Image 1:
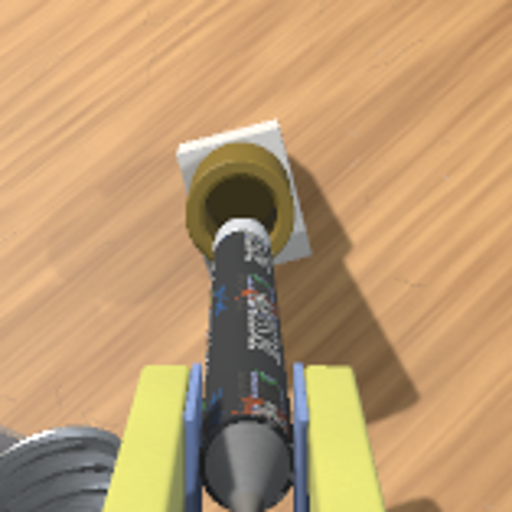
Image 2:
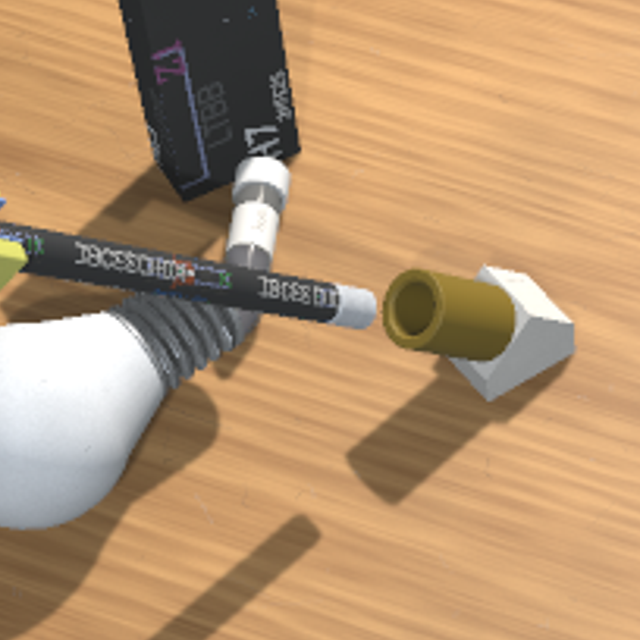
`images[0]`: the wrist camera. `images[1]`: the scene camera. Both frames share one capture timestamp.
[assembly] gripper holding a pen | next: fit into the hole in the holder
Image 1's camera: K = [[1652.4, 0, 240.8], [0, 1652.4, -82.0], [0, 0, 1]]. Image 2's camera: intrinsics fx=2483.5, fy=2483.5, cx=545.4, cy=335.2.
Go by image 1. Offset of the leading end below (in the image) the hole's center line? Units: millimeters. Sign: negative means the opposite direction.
2.9

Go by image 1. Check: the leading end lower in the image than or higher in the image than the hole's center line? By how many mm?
lower, 2.9 mm

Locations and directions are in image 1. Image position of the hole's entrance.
(240, 214)

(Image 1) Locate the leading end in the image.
(242, 245)

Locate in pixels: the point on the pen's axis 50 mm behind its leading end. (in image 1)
(243, 307)

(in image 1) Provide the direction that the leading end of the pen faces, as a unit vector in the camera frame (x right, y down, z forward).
[0.00, 0.02, 1.00]

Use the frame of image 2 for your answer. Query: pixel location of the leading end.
(364, 309)

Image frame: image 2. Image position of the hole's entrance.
(411, 308)

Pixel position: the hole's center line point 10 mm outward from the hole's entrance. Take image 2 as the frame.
(384, 303)

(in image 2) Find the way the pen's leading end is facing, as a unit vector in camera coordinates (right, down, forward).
[0.61, 0.11, 0.79]

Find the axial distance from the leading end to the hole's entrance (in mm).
14.6 mm

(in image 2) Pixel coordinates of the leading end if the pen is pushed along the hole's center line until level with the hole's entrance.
(404, 317)

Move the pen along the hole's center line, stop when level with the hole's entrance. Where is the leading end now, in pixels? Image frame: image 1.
(242, 230)

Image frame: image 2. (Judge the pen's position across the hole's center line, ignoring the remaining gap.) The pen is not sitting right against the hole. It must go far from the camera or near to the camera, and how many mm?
Near to the camera, by 1.7 mm.

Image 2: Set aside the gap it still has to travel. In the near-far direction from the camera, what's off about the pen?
It's too far from the camera.
